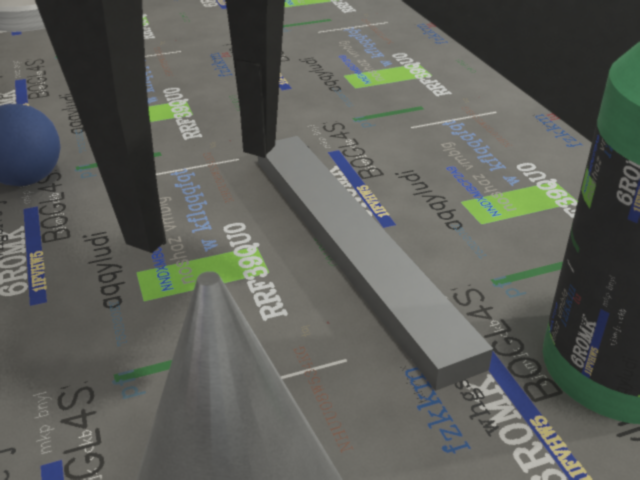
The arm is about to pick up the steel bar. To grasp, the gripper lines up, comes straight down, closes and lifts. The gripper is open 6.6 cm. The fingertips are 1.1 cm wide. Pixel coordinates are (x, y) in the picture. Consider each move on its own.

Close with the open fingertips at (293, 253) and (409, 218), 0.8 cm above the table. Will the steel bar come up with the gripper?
Yes.

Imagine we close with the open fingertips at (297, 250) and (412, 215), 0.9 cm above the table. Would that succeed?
Yes

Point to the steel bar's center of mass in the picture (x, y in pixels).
(352, 238)

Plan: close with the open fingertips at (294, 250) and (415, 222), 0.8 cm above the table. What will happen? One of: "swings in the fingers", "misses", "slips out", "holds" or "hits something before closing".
holds

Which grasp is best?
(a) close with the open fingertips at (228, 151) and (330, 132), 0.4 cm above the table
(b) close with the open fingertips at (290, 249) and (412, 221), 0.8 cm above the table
(b)

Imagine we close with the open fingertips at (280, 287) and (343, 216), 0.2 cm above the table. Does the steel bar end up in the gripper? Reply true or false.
false

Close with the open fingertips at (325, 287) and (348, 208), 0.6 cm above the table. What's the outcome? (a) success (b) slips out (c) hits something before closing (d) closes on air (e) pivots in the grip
c

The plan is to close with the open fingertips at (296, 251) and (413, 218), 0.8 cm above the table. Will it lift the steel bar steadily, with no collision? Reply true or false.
true

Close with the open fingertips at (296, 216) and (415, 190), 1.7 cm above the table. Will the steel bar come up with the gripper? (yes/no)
no

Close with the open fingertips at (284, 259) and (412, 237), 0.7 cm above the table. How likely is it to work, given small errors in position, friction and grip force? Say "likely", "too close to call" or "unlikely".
likely
